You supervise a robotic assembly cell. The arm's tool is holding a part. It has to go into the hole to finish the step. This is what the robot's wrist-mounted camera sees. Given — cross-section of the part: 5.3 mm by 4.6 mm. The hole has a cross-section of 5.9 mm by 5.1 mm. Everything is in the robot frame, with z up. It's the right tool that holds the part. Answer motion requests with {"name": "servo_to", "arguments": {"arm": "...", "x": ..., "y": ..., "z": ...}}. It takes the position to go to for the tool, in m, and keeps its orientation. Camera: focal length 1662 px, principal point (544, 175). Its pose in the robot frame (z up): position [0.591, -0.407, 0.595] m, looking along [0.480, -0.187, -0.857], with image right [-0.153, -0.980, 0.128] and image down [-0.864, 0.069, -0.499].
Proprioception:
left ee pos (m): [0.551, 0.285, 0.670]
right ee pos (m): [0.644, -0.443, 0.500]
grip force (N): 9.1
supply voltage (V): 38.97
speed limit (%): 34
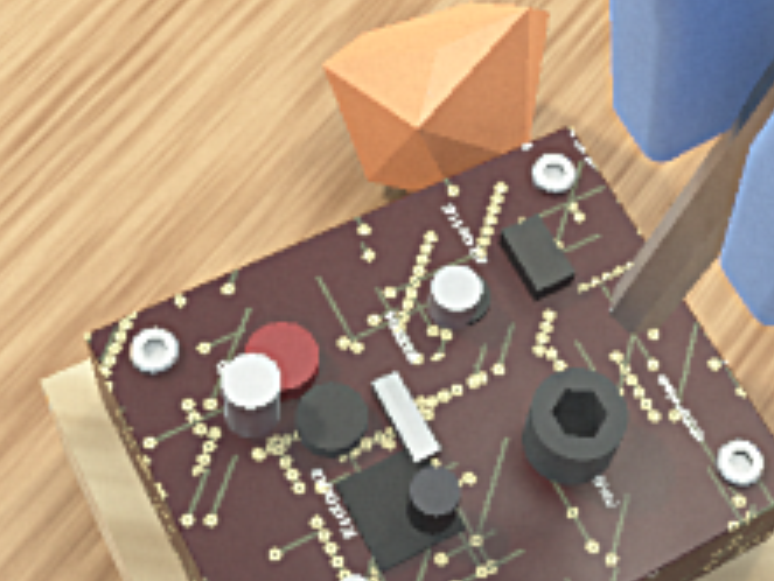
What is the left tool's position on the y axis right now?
0.285 m
